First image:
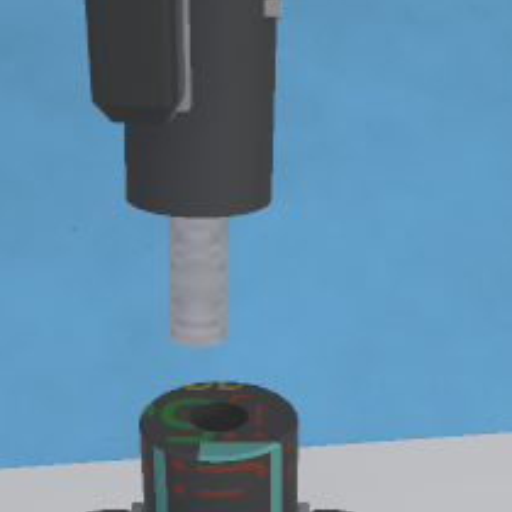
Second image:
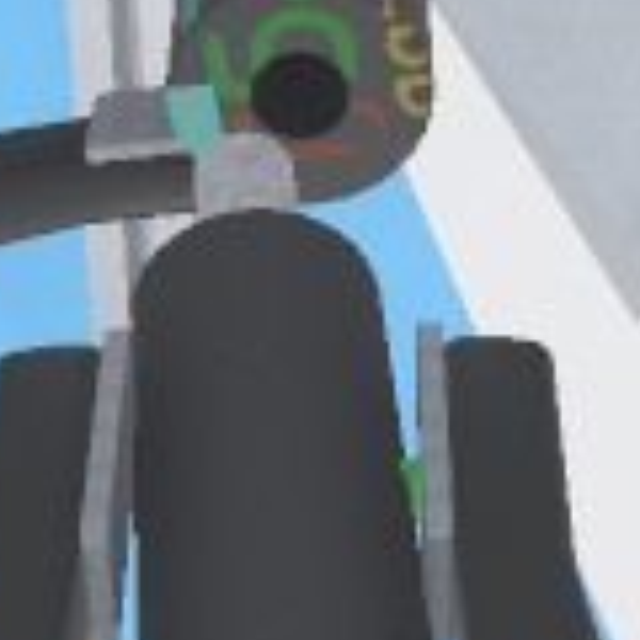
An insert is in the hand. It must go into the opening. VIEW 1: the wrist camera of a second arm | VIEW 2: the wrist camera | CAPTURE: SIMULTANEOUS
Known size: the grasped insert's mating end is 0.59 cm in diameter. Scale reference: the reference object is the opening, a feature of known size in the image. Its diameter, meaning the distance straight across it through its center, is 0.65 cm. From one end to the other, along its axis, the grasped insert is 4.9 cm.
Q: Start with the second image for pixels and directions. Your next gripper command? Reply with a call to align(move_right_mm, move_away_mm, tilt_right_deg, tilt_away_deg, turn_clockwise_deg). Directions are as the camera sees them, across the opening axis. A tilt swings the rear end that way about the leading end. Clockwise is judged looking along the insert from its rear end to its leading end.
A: align(3.3, 1.1, -4, -1, 0)
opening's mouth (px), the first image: (218, 416)
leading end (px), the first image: (198, 336)
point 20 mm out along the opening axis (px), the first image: (214, 242)
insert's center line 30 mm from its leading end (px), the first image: (199, 29)
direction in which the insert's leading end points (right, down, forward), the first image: [-0.03, 0.90, 0.43]
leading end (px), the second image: (243, 171)
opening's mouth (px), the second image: (300, 95)
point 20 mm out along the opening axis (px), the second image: (296, 273)
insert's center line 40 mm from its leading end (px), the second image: (284, 628)
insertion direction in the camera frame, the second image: [-0.03, -0.55, 0.84]
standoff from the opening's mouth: 11 mm
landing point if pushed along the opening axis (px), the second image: (248, 78)
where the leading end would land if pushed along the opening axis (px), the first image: (201, 430)
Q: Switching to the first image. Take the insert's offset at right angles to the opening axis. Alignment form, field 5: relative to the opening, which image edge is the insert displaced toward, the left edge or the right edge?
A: Left edge
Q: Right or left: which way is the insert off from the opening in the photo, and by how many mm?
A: Left, 2 mm
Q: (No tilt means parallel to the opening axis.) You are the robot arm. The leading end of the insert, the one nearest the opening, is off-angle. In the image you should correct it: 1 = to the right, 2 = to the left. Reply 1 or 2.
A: 1
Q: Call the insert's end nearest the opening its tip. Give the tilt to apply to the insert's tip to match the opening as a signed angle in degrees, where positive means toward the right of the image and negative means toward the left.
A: +2°
